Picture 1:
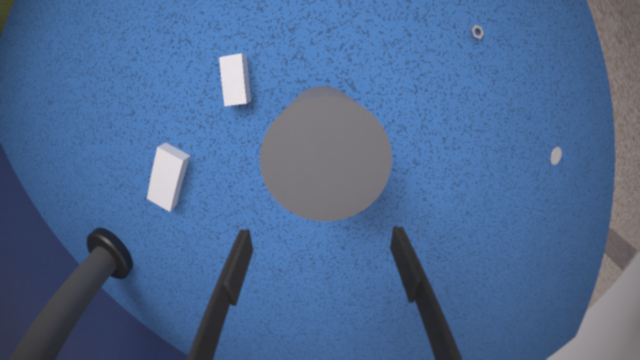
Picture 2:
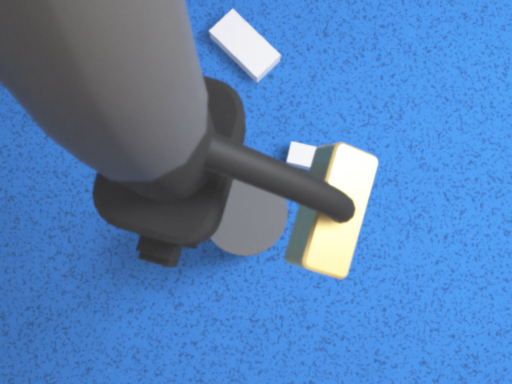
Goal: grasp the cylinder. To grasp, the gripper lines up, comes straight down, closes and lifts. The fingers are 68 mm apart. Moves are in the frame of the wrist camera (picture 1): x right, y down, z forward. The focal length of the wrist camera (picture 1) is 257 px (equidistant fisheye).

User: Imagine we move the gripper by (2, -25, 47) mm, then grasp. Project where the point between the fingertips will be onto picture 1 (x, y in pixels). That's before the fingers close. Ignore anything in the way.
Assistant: (323, 185)

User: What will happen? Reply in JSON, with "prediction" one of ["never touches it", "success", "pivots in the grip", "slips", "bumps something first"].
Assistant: {"prediction": "slips"}
